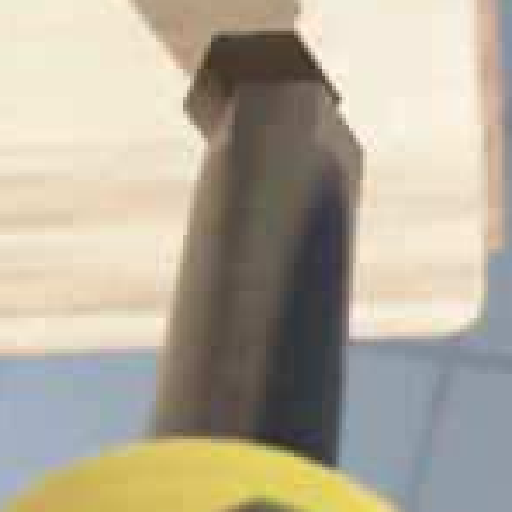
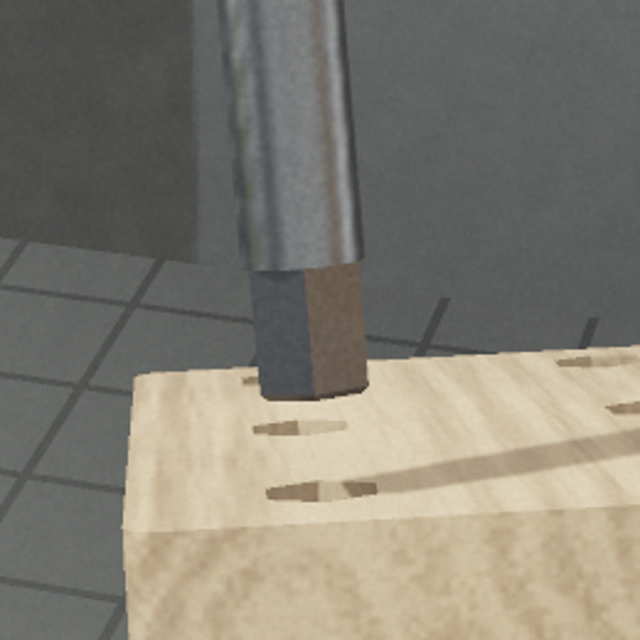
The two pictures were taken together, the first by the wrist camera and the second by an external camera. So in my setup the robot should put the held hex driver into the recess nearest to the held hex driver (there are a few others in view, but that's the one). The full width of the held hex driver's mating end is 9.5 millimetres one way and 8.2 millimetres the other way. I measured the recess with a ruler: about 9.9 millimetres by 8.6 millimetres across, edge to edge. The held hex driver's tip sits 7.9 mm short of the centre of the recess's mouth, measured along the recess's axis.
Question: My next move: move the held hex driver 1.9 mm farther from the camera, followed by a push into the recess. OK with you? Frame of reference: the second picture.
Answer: Not yet. Swing the held hex driver's rear end 2.2 degrees right, pivoting on its tip. Turn it 2.2 degrees counterclockwise, as seen from its rear end. Then make that move, and guide it straight in.
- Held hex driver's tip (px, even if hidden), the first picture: [284, 147]
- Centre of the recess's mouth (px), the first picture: [261, 103]
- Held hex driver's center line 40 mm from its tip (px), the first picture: [242, 445]
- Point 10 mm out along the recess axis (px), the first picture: [249, 156]
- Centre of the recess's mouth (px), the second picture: [321, 491]
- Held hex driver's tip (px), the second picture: [314, 393]
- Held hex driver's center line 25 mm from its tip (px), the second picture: [285, 62]
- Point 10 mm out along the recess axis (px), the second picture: [315, 362]
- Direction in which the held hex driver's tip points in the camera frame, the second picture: [0.09, 0.98, 0.15]
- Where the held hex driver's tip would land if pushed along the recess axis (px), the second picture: [319, 495]
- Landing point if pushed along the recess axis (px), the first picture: [292, 105]
